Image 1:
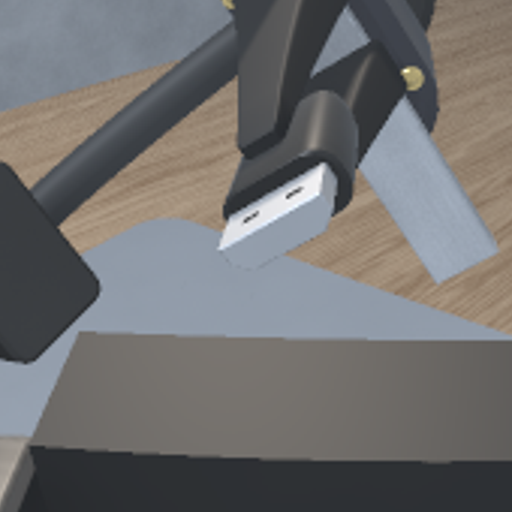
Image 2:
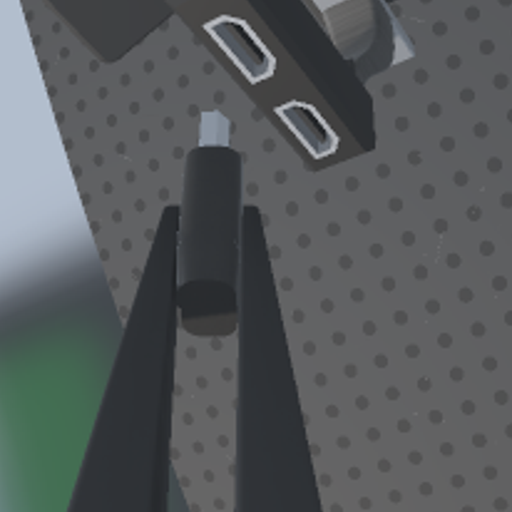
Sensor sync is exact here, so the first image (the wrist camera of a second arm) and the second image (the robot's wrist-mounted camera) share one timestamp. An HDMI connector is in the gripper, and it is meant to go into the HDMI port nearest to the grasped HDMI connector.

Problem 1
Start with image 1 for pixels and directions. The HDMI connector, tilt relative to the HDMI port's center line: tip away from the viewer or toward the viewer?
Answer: toward

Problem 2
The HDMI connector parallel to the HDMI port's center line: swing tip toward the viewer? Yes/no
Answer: no

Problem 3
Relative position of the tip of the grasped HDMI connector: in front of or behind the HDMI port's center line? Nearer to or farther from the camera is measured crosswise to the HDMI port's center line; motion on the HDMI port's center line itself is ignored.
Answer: in front

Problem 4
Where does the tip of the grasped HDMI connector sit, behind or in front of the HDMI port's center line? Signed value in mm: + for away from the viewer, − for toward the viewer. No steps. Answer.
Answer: -4.3

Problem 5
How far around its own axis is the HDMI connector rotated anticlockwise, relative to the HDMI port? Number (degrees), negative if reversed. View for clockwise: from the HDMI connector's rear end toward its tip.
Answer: -32.3

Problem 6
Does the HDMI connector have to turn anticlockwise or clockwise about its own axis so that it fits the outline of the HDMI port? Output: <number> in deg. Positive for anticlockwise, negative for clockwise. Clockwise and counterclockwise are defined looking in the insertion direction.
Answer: 32.3
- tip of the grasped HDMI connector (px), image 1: (278, 236)
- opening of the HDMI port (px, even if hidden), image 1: (254, 386)
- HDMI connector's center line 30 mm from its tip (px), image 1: (301, 141)
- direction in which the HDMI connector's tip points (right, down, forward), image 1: [-0.01, 0.43, -0.90]
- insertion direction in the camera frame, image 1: [0.00, 0.47, -0.88]
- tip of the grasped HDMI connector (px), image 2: (217, 140)
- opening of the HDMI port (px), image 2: (244, 47)
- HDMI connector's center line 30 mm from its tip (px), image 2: (209, 284)
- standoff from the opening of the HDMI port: 21.6 mm
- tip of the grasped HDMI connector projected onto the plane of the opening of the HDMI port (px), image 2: (226, 58)
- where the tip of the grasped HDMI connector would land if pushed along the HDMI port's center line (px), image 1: (257, 351)

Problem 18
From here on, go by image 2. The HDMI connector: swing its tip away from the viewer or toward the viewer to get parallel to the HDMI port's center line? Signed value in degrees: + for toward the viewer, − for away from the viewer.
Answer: 1.0
